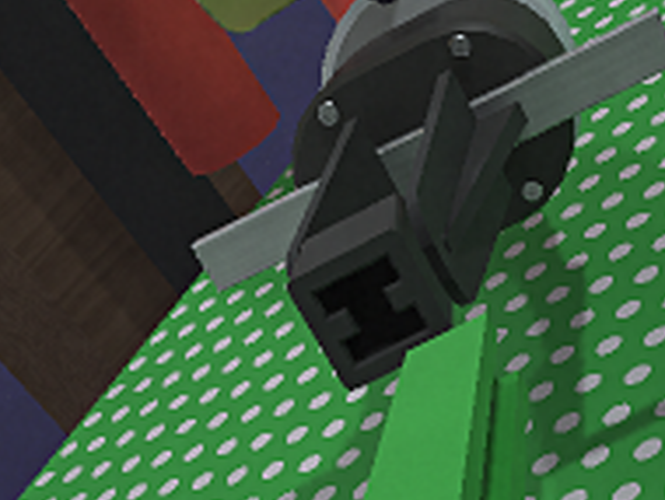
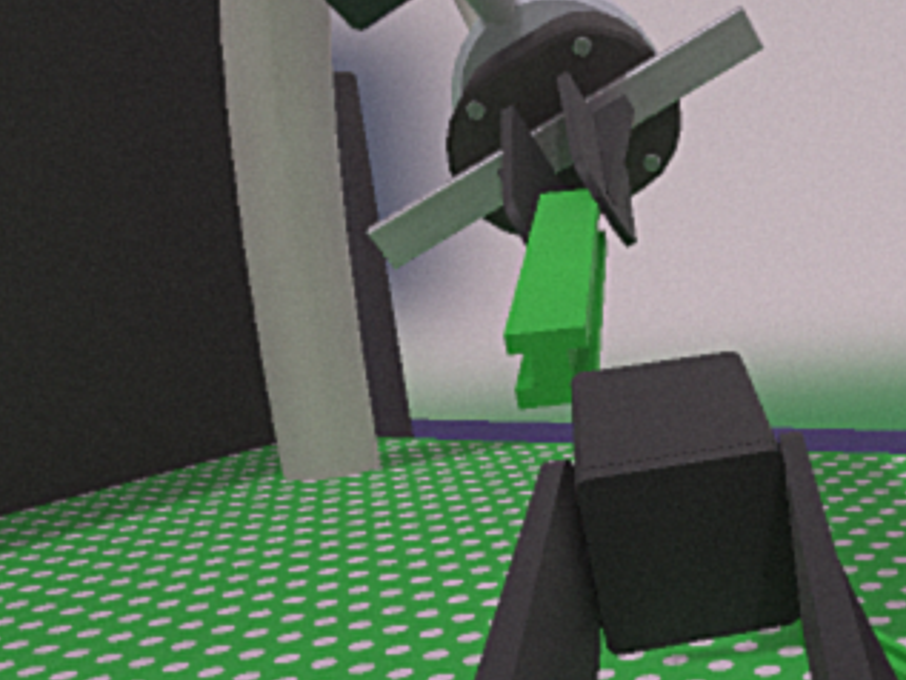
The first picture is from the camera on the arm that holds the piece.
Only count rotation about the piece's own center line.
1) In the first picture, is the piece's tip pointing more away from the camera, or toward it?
away
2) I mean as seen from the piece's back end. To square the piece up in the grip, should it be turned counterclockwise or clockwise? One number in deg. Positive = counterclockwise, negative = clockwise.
-24
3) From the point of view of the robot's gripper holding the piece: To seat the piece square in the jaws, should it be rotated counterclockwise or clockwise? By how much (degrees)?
24° clockwise
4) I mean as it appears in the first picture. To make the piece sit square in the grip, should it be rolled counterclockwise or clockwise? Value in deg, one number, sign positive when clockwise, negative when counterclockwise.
24
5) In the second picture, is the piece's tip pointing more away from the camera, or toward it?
toward
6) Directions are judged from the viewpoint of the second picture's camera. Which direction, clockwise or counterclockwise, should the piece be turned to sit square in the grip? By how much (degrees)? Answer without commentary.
24° counterclockwise
